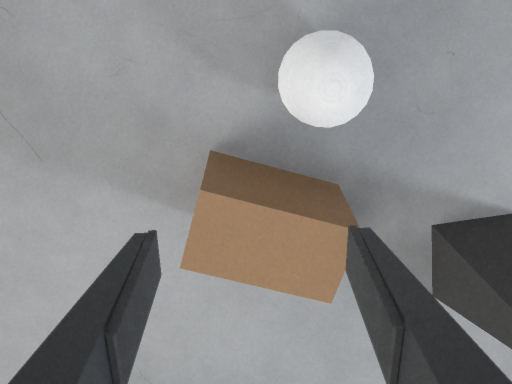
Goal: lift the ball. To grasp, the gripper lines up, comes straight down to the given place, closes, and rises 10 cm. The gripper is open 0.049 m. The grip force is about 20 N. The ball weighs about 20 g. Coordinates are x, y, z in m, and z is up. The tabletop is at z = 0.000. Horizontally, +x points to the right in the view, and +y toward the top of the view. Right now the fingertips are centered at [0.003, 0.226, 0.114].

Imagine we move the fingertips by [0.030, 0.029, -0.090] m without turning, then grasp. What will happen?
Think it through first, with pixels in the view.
Open fingertips: [263, 82] and [380, 80]
Their height above the table: 0.024 m
Way in: clear.
The fingers overlap it by 0.016 m from their tips.
Width at the pads: 0.038 m
Once gripped, the pads press on it about 10° from head-on.
Weight: about 20 g
Center of mass: [325, 79], 0.001 m horizontally from the middle of where it's gripped
The pads can hold that.
Answer: It's held firmly, and lifts cleanly.

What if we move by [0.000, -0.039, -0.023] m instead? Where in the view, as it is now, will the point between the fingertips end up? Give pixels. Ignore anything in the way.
[252, 318]

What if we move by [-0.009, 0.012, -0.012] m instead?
[219, 190]

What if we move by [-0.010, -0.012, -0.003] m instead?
[215, 281]

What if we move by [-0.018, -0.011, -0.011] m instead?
[191, 263]

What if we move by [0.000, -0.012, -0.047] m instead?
[250, 214]

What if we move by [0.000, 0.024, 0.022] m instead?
[254, 198]

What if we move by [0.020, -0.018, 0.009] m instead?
[330, 326]

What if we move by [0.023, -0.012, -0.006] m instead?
[333, 276]
